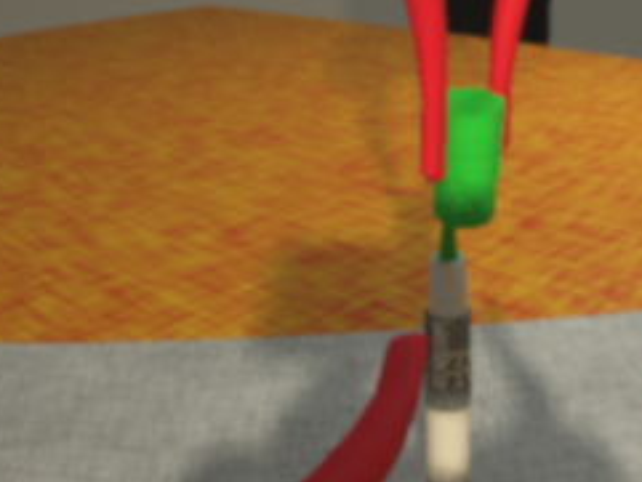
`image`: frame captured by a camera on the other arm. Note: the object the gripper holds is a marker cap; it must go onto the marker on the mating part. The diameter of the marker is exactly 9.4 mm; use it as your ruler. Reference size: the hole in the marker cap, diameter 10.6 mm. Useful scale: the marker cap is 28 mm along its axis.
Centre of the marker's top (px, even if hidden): x=448, y=222
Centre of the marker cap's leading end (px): x=464, y=213
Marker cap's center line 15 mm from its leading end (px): x=466, y=155
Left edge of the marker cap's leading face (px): x=433, y=212
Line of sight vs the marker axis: 70°
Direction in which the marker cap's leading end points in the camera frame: [-0.07, 0.89, 0.46]
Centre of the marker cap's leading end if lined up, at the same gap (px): x=448, y=215
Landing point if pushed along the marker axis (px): x=464, y=219

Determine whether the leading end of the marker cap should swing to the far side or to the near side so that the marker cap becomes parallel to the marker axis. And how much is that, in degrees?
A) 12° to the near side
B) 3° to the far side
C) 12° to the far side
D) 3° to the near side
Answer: A

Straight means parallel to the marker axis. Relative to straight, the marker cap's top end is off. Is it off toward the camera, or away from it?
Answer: toward

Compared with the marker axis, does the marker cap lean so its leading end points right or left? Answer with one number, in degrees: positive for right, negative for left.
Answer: -2

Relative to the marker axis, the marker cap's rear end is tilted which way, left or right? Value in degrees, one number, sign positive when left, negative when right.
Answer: -2

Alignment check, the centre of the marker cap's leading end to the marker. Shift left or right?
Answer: Left

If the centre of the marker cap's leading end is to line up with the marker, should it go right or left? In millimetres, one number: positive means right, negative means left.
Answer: -3.5
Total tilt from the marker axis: 12°
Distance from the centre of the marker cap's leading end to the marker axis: 3.9 mm
